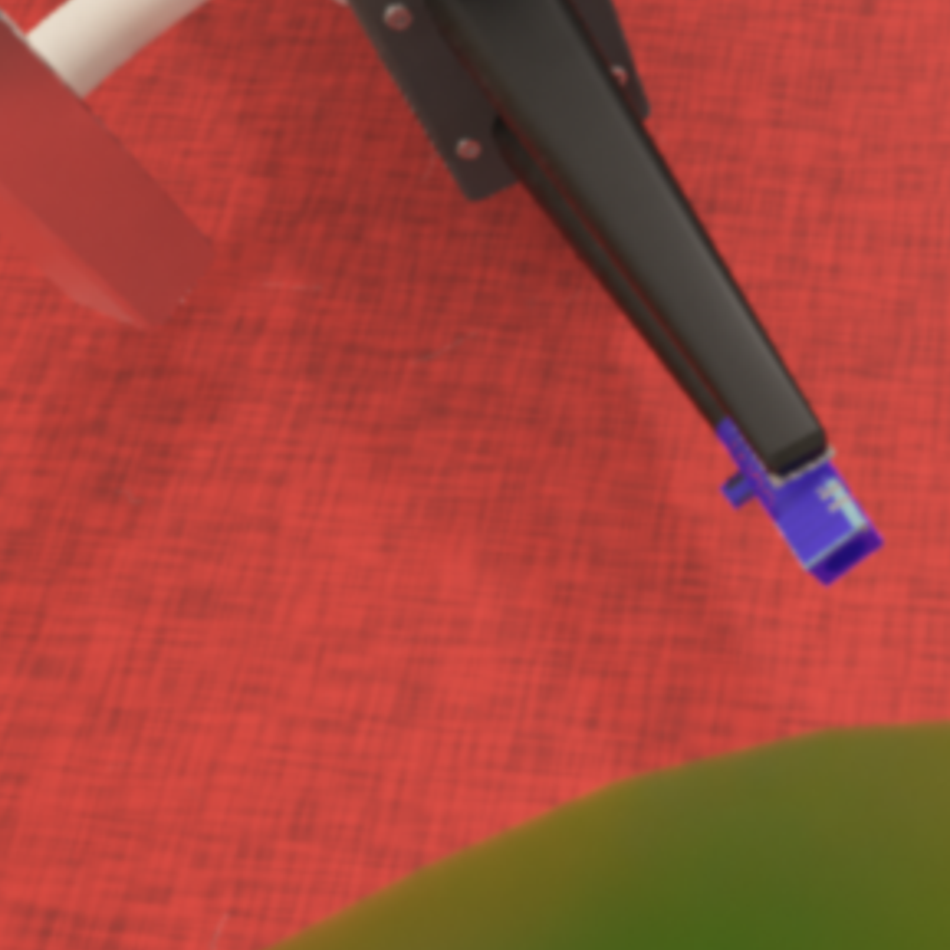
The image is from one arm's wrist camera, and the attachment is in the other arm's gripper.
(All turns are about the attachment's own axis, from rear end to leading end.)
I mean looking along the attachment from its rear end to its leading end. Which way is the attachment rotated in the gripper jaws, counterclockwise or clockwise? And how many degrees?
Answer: 15° clockwise

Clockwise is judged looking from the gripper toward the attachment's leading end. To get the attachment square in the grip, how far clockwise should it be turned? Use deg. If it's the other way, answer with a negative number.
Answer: -15
